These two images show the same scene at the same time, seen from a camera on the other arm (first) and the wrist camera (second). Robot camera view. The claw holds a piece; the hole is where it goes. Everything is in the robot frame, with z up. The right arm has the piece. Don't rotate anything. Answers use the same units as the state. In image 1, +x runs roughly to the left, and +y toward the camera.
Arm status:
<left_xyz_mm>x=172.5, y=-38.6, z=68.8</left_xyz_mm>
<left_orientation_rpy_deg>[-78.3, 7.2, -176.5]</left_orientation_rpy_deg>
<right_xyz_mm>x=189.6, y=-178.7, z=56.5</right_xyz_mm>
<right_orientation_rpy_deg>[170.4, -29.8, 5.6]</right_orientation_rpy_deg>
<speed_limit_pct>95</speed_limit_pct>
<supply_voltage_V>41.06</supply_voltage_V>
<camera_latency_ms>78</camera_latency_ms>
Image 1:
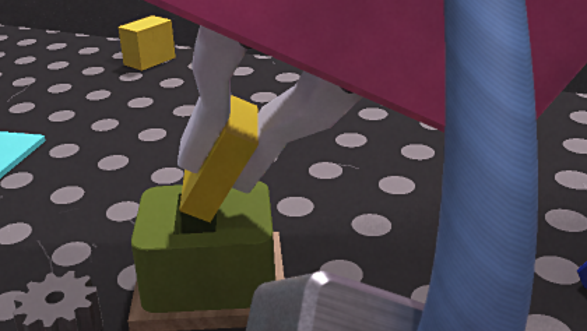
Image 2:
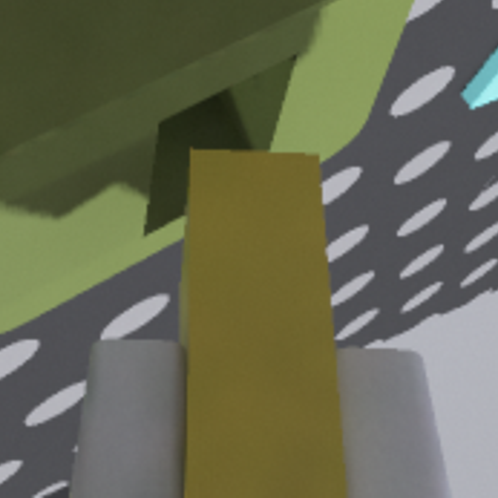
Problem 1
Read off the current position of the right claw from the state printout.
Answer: x=189.6, y=-178.7, z=56.5

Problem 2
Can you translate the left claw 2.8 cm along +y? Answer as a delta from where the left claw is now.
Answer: x=0.0, y=28.0, z=0.0
